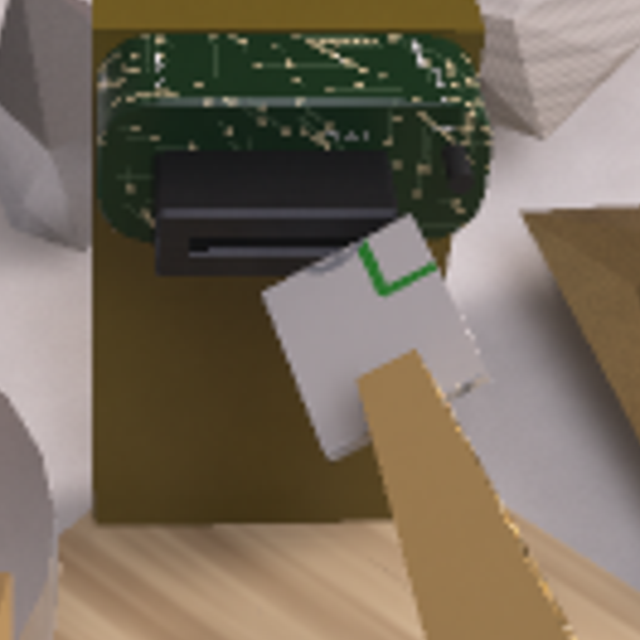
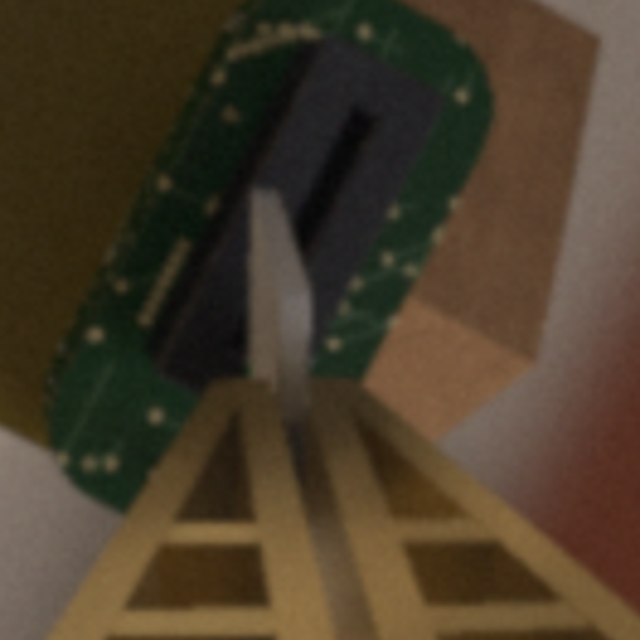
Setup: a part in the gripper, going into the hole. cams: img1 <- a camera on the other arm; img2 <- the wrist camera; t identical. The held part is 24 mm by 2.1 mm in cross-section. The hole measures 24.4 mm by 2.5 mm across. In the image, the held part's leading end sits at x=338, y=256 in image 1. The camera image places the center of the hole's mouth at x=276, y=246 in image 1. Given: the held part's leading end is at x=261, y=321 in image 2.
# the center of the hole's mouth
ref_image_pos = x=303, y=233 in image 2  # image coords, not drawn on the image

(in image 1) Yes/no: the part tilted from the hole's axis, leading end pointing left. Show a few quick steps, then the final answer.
Leading end at x=338, y=256
20 mm back along its center line: x=381, y=354
If it were straight, that would be at x=353, y=356
The difference has a component of 27.6 px right
At about 7.39 px/mm, that's 27.6 / 7.39 = 3.7 mm
Its back end leans asin(3.7 / 20) = 11° that way, so its leading end points left
=> Yes
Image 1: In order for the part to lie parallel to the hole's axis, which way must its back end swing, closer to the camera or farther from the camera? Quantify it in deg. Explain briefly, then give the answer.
If it were straight, the part would be seen about 43° from end-on
It's seen about 46° from end-on
Its back end leans 46 - 43 = 3° farther from the camera, so its leading end points closer to the camera
=> Closer, 3 degrees
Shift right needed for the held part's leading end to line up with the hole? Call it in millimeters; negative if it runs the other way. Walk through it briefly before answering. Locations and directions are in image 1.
Leading end at x=338, y=256, hole at x=276, y=246
Gap along the axis ≈ 2.2 mm
Pushed straight in, it lands at x=336, y=246
Its miss has a component of 59.1 px right
Scale that way ≈ 7.01 px/mm
Offset = 59.1 / 7.01 = 8.4 mm
=> -8.4
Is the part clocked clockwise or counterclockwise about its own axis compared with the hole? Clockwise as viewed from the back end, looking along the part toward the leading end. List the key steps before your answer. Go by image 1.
Across its leading end, its midline runs from x=264, y=295 to x=413, y=217
Matched to the hole, that would run from x=256, y=268 to x=417, y=245
So it's rolled about 28° counterclockwise
=> Counterclockwise
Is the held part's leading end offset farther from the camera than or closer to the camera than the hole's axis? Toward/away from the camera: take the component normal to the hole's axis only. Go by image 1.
Farther
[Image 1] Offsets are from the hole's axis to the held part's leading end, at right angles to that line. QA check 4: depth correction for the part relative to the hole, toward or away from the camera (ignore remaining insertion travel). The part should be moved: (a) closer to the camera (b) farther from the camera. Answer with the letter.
a
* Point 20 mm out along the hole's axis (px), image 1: x=289, y=344
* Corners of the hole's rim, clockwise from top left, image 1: x=191, y=240, x=362, y=239, x=360, y=252, x=191, y=253
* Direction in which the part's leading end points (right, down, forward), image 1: [-0.24, -0.72, 0.65]
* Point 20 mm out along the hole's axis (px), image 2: x=350, y=254
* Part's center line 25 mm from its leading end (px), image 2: x=282, y=423
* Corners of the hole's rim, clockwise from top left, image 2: x=353, y=106, x=377, y=119, x=252, y=360, x=228, y=348
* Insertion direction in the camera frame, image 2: [-0.09, -0.09, 0.99]
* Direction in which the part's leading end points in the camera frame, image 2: [0.00, -0.26, 0.97]
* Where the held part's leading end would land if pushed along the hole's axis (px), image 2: x=257, y=318
